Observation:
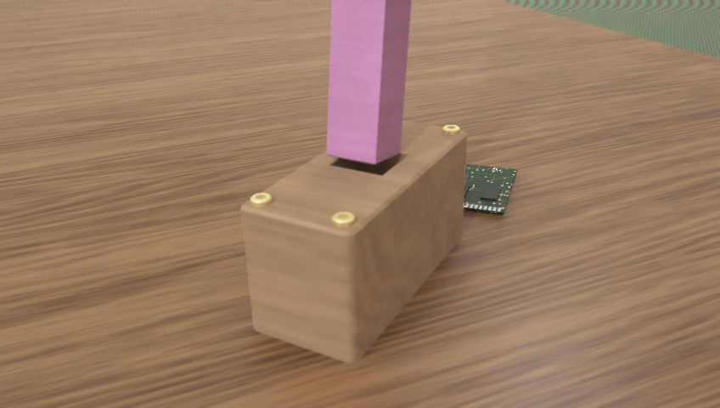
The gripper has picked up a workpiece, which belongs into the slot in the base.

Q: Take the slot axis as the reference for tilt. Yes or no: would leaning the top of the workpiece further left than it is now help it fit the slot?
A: yes

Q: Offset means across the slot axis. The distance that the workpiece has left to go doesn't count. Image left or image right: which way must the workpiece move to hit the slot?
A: Image right

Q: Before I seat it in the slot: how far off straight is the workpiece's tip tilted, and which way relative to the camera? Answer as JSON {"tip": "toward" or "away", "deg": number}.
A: {"tip": "toward", "deg": 8}

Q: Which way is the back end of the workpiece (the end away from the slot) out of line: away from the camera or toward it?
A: Away from the camera

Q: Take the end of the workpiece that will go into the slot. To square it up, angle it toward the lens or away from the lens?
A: Away from the lens
